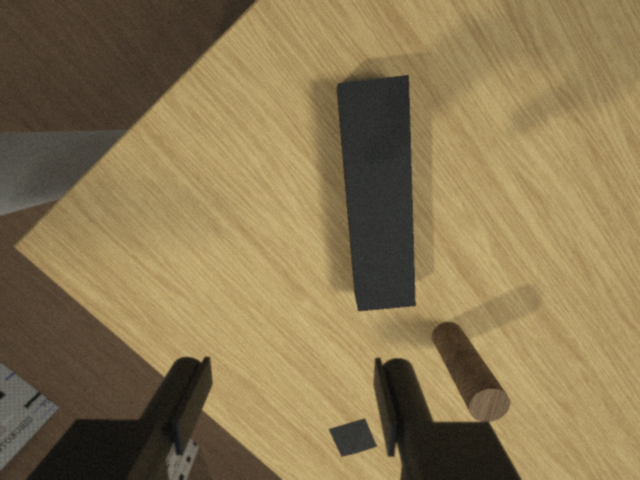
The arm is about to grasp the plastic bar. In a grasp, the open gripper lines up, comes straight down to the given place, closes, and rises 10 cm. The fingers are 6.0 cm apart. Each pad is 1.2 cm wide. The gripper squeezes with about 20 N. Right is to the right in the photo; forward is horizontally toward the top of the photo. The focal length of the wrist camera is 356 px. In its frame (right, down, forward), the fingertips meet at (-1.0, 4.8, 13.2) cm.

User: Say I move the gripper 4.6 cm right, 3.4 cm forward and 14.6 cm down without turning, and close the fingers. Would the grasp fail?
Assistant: No.

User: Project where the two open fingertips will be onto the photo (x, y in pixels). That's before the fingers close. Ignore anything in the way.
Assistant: (328, 200) and (410, 200)
